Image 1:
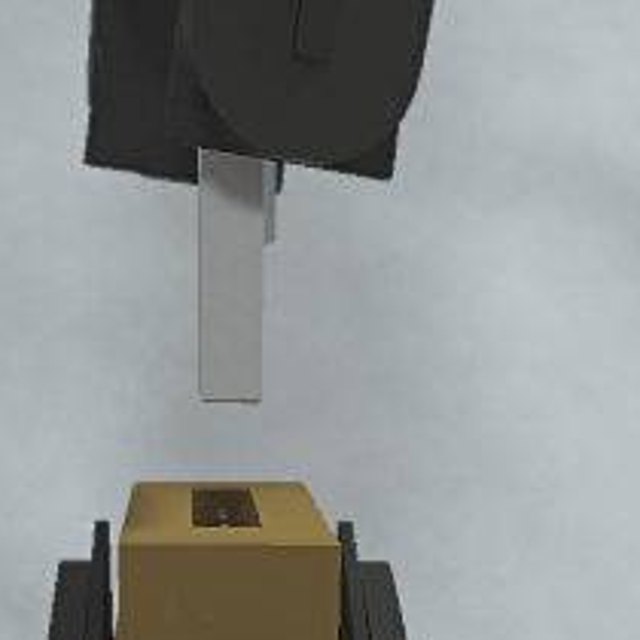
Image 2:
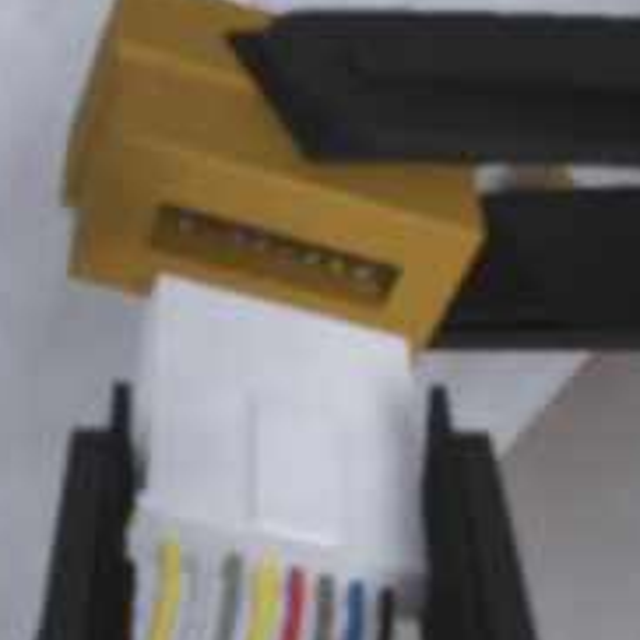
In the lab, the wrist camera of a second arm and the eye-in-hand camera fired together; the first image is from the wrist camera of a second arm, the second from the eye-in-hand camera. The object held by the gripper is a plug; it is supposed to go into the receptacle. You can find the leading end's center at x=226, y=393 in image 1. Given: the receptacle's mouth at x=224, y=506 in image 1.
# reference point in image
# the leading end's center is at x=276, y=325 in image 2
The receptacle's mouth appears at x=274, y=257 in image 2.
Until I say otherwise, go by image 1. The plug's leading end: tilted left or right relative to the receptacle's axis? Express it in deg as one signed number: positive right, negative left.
0
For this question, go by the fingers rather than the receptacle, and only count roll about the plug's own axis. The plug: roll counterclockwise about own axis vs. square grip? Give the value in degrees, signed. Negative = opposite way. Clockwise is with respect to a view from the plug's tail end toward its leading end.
-18
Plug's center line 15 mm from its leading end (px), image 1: x=227, y=222
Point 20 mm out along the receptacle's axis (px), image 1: x=225, y=280
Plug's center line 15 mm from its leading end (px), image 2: x=278, y=442
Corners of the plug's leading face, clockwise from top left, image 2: x=159, y=271, x=406, y=337, x=386, y=376, x=143, y=313
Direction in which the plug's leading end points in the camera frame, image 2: [-0.02, -0.73, 0.69]
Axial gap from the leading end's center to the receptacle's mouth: 10.1 mm
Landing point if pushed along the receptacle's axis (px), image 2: x=274, y=256
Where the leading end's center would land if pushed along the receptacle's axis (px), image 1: x=226, y=506
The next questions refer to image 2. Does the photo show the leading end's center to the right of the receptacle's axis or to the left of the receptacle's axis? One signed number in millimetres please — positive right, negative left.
0.1
